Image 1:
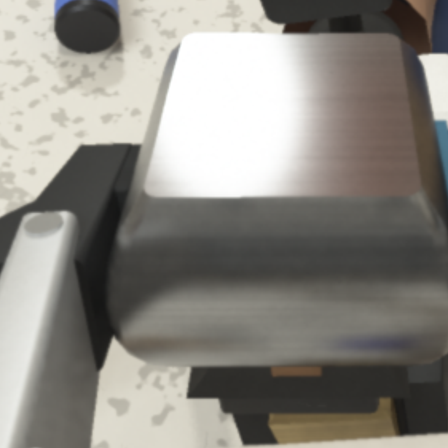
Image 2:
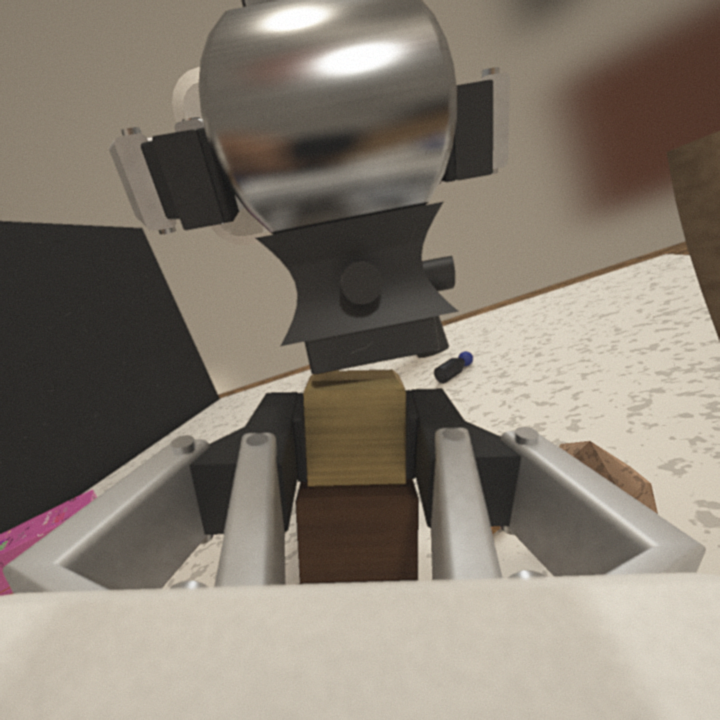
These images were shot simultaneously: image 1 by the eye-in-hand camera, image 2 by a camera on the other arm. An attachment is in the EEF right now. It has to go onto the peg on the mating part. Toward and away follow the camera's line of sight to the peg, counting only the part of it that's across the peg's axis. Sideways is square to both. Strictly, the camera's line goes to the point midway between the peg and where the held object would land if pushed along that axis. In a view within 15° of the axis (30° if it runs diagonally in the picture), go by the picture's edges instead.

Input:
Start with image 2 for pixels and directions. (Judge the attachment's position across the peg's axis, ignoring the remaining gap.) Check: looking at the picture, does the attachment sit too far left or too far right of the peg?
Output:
Too far right
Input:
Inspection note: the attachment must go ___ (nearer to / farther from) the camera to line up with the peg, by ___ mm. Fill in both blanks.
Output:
Farther from, 1.3 mm
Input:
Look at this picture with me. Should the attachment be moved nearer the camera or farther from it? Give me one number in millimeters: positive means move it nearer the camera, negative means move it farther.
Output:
-1.3 mm
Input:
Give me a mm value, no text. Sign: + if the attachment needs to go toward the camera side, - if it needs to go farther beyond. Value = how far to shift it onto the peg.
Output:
-1.3
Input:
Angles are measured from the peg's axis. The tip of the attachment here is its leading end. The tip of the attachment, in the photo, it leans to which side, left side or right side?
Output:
right
